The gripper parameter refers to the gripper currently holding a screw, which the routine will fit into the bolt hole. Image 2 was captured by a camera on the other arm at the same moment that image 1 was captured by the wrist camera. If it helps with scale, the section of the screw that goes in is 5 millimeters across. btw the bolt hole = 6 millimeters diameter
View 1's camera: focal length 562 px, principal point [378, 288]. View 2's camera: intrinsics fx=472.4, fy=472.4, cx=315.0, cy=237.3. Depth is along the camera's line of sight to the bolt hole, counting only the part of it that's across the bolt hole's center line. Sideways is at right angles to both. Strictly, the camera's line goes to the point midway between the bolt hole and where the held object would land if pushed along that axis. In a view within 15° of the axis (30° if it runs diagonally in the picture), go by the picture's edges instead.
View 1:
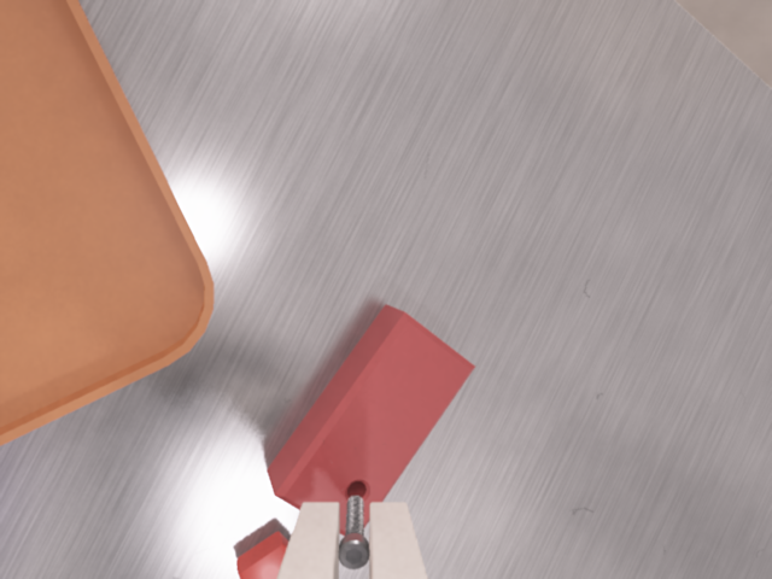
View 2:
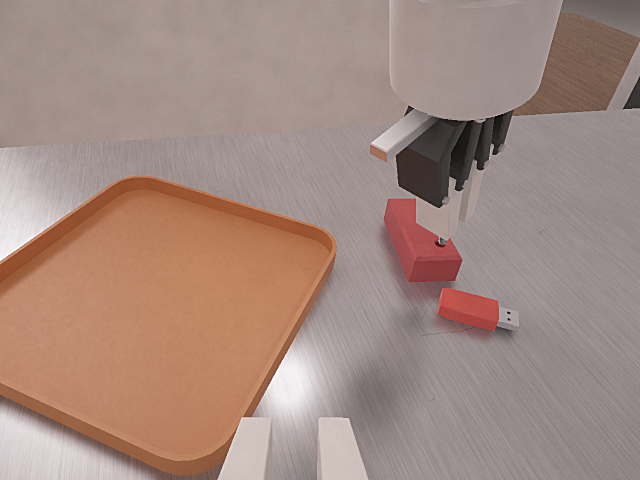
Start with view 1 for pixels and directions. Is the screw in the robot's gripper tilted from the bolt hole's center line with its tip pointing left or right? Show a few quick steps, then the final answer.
Tip at [355, 503]
20 mm back along its center line: [354, 541]
If it were straight, that would be at [376, 539]
The difference has a component of 20.3 px left
At about 4.0 px/mm, that's 20.3 / 4.0 = 5.1 mm
Its tail end leans asin(5.1 / 20) = 15° that way, so its tip points right
=> Right
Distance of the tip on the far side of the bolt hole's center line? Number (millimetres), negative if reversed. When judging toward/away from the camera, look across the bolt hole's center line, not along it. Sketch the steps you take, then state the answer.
View 1: tip at [355, 503], bolt hole at [357, 492]
View 2: tip at [442, 241], bolt hole at [440, 243]
Let g be the gap along the axis, d the offset away from view 1's camera, and s the offset to the right in view 1
s ≈ -2.2 mm
In view 1 it looks 2.1 mm out along the axis: 0.51 g + 0.86 d + 0.01 s = 2.1
In view 2 it looks 1.2 mm out along the axis: 0.81 g + 0.06 d + 0.59 s = 1.2
Solving: g = 3.0 mm, d = 0.7 mm
=> 0.7
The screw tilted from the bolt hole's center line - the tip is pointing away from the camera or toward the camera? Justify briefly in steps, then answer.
Tip at [355, 503]
20 mm back along its center line: [354, 541]
If it were straight, that would be at [376, 539]
The difference has a component of 9.4 px toward the camera
At about 3.38 px/mm, that's 9.4 / 3.38 = 2.8 mm
Its tail end leans asin(2.8 / 20) = 8° that way, so its tip points away from the camera
=> Away
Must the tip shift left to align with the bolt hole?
No
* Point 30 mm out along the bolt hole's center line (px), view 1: [391, 546]
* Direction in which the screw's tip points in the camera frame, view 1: [-0.03, -0.11, 0.99]
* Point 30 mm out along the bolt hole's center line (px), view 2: [453, 203]
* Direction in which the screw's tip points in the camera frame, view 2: [0.13, 0.63, 0.77]
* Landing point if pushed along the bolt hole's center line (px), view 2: [441, 245]
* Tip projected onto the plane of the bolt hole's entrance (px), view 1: [352, 498]
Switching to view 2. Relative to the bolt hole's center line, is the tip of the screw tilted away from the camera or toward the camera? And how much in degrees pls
Can't tell exactly from this view: somewhere between 9° toward and 23° away. A closer look or another angle would help.
